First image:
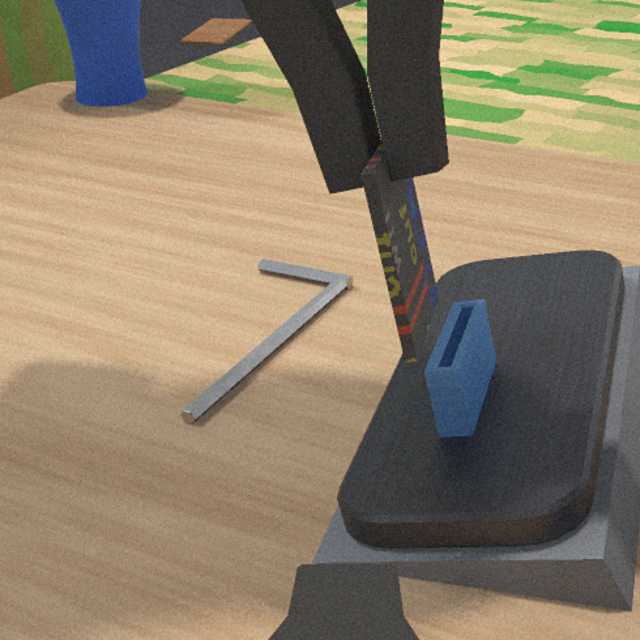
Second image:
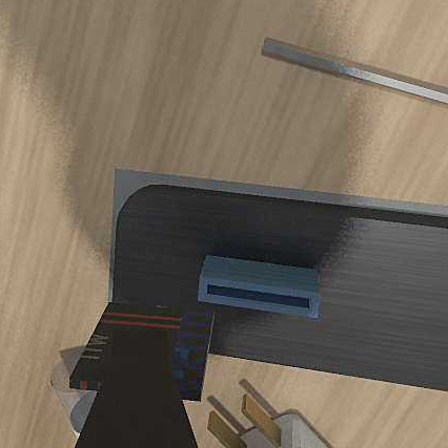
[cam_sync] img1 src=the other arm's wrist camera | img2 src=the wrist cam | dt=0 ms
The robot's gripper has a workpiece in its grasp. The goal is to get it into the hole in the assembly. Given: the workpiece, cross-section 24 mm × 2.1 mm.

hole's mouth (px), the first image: (455, 334)
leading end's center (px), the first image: (423, 329)
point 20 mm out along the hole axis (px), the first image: (435, 237)
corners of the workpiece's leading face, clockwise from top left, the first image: (427, 300), (439, 298), (418, 361), (405, 363)
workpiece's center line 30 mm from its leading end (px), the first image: (384, 160)
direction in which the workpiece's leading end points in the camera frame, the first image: [0.22, 0.88, 0.41]
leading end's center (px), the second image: (160, 310)
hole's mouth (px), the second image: (257, 297)
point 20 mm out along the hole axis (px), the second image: (254, 338)
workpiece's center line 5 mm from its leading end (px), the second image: (157, 320)
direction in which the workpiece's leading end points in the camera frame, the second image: [0.17, -0.21, 0.96]
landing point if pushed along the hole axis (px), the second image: (169, 287)
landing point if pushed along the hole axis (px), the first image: (437, 391)
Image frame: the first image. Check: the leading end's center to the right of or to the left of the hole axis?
left
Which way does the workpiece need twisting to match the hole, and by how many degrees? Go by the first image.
Clockwise, 4°
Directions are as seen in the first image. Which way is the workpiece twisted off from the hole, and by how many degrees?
Counterclockwise, 4°
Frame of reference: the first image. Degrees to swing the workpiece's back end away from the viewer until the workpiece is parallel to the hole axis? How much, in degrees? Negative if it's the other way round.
-1
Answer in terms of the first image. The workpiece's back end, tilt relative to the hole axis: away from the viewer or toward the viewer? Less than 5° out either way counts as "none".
none
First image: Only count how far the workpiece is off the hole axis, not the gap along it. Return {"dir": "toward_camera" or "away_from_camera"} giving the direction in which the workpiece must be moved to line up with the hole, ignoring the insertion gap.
{"dir": "away_from_camera"}
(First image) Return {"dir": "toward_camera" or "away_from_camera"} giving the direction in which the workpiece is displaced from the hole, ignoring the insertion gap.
{"dir": "toward_camera"}
